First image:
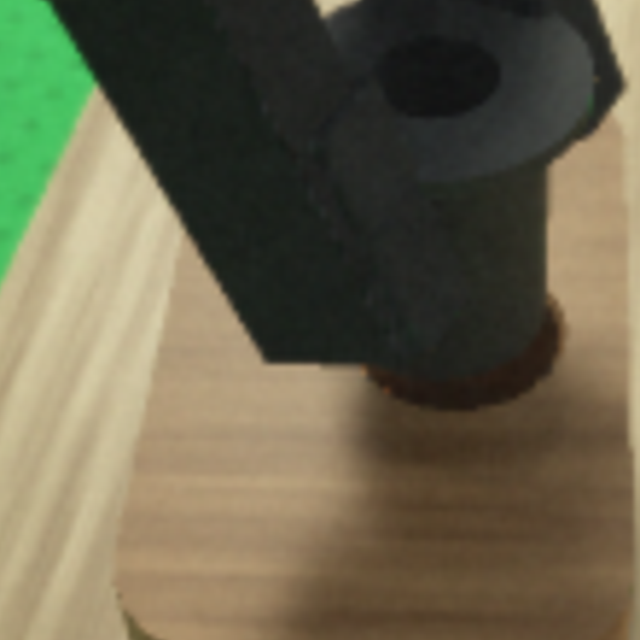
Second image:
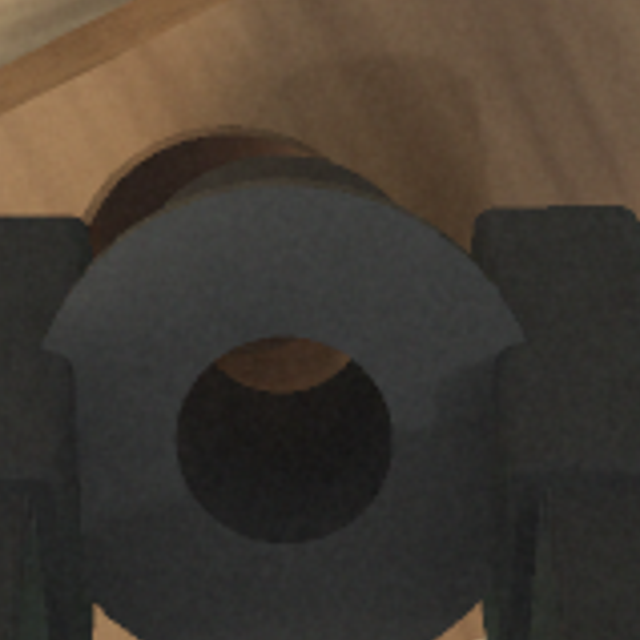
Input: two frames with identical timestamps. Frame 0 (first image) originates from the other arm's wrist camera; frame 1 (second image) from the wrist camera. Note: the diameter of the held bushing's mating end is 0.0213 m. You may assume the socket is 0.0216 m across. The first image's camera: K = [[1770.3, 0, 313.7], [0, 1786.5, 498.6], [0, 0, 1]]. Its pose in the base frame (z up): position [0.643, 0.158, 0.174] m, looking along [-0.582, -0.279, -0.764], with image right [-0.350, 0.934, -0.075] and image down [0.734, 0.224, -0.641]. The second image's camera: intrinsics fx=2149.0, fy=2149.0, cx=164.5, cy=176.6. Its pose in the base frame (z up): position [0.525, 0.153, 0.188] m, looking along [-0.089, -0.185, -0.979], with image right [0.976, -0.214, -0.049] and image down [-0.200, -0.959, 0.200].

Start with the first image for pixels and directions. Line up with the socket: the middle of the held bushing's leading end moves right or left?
Right
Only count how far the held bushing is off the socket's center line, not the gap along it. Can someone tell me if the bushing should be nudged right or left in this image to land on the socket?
It should be nudged right.
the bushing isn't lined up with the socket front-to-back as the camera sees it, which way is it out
forward, toward the camera
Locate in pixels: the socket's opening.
(457, 330)
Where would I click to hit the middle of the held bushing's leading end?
(441, 304)
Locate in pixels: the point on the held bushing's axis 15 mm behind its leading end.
(437, 191)
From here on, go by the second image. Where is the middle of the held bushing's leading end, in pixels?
(280, 307)
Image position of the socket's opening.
(229, 284)
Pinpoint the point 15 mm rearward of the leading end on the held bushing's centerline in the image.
(282, 371)
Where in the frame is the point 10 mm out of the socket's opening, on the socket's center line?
(226, 322)
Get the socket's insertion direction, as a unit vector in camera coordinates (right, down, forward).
[0.05, -0.20, 0.98]
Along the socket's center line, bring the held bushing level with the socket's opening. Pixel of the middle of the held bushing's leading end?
(280, 282)
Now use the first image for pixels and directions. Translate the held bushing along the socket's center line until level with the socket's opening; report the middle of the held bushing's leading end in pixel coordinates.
(442, 353)
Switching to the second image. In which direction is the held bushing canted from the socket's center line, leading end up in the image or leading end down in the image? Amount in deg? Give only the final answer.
0 deg
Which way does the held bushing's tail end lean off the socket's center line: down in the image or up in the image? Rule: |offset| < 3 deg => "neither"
neither
